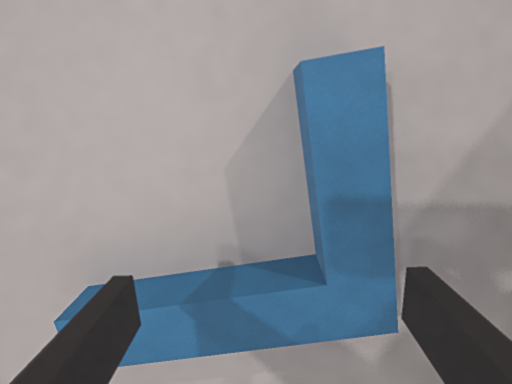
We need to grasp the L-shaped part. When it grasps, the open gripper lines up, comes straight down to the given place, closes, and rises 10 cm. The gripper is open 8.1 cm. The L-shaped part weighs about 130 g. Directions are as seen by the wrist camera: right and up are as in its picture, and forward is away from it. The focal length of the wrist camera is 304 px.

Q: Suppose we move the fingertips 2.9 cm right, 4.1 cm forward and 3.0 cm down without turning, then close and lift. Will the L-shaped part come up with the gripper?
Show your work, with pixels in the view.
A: Open fingertips: [238, 337] and [424, 332]
Their height above the table: 1.7 cm
Way in: a finger hits the L-shaped part at [236, 333].
Answer: No.

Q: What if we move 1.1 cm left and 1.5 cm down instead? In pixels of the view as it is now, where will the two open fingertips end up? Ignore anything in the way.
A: [103, 350] and [368, 344]

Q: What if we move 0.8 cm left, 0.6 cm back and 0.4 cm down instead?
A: [100, 320] and [384, 313]

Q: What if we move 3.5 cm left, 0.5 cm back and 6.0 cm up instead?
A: [11, 103] and [288, 90]
